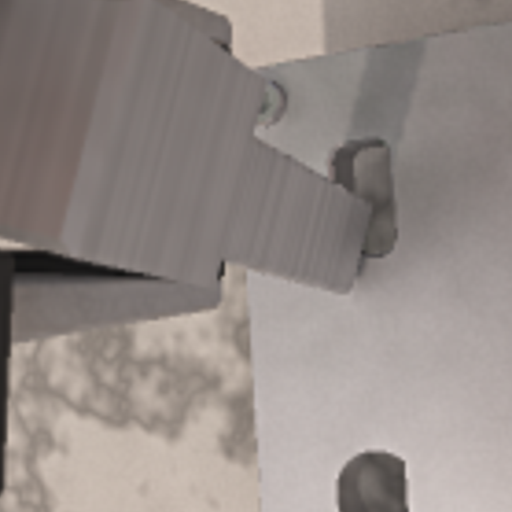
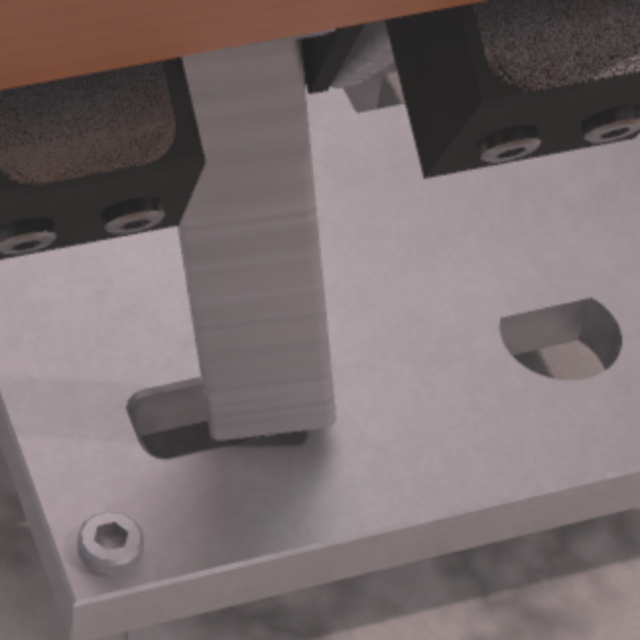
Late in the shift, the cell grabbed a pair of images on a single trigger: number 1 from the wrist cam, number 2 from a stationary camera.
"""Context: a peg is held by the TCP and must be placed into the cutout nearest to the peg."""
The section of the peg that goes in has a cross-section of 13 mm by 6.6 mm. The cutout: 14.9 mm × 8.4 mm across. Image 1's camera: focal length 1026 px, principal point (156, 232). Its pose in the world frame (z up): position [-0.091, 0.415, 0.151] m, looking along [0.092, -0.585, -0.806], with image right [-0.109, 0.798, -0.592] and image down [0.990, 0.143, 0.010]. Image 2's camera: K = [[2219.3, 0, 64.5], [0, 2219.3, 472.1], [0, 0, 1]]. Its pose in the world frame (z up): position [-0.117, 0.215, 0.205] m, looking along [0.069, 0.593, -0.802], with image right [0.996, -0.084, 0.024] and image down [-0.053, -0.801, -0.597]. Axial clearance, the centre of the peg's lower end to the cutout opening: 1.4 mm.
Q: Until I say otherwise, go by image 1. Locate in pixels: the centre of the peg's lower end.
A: (339, 244)
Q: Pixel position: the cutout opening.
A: (361, 198)
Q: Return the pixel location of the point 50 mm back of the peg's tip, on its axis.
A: (169, 173)
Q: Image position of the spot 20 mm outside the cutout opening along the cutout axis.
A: (288, 195)
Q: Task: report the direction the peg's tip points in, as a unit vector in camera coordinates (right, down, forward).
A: [0.47, 0.14, 0.87]
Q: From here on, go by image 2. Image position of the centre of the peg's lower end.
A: (271, 413)
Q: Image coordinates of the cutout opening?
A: (206, 412)
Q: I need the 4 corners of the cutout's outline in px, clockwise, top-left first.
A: (126, 397), (260, 367), (287, 428), (151, 459)
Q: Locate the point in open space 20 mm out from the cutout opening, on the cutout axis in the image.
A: (222, 284)
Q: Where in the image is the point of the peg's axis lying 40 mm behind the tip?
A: (233, 108)
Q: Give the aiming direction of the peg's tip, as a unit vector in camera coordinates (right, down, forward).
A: [0.15, 0.67, 0.73]
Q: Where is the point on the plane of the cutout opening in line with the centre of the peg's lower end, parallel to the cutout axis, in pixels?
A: (270, 421)
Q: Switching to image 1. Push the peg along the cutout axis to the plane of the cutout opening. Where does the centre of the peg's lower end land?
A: (344, 244)
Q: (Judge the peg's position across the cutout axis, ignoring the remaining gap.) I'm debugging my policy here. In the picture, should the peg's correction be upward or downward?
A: Upward
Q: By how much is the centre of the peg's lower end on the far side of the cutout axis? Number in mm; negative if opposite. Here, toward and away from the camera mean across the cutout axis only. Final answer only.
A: 2.5
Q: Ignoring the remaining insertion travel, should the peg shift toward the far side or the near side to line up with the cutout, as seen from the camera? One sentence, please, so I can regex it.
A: It should shift toward the near side.
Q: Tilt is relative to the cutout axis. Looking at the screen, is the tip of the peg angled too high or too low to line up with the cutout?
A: Too low
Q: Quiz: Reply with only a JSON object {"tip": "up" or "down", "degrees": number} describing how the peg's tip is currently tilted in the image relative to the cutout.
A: {"tip": "down", "degrees": 9}
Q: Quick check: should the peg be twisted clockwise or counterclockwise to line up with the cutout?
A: counterclockwise
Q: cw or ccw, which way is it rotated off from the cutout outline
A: cw
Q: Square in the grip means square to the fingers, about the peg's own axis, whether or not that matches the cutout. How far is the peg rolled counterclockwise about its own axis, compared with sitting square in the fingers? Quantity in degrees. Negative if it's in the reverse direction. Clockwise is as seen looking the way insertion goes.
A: -11
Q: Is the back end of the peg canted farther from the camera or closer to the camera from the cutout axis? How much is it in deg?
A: closer, 8 degrees
